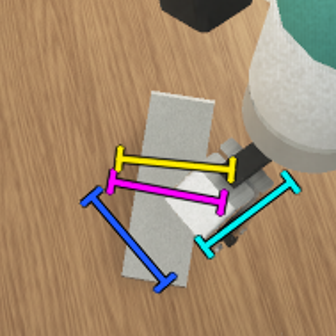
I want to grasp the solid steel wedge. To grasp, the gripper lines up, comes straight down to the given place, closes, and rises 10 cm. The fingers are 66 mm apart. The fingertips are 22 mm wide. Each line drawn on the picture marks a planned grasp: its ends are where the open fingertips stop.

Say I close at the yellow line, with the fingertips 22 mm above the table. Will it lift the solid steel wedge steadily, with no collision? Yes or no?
Yes
